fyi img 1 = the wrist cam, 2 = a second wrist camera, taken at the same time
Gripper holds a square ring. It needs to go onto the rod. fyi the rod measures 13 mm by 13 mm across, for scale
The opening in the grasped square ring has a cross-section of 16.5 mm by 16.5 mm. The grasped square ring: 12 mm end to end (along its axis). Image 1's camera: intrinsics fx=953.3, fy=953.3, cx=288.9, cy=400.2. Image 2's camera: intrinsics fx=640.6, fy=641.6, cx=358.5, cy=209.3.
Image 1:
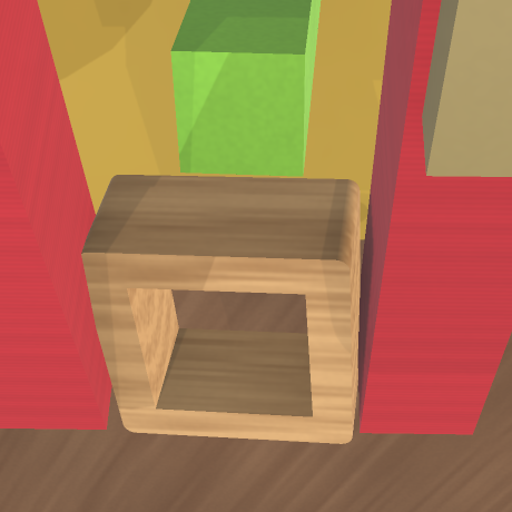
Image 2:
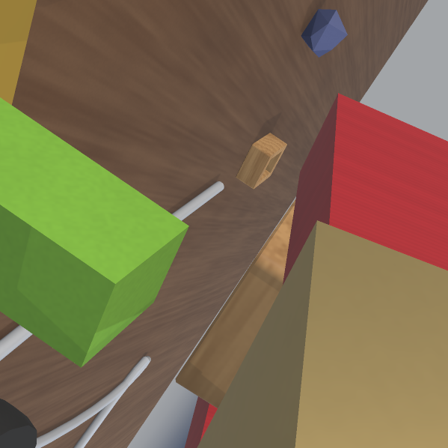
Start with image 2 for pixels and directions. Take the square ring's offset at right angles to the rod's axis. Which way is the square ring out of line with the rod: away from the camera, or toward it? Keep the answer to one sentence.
It is out of line away from the camera.
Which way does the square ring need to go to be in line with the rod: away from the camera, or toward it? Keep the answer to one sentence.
It needs to go toward the camera.
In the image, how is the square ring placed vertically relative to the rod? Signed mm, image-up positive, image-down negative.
+10.2 mm
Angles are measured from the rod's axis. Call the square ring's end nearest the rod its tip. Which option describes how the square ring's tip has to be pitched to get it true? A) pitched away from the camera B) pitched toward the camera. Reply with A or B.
A
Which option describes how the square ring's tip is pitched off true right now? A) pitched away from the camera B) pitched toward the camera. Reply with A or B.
B
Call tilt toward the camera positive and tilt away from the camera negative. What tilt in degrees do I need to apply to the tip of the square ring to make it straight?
-7°
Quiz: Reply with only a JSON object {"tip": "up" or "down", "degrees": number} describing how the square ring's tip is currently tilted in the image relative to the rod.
{"tip": "down", "degrees": 2}
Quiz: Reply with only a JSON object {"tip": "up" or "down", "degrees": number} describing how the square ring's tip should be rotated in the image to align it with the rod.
{"tip": "up", "degrees": 2}
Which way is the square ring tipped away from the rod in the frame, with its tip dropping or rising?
dropping
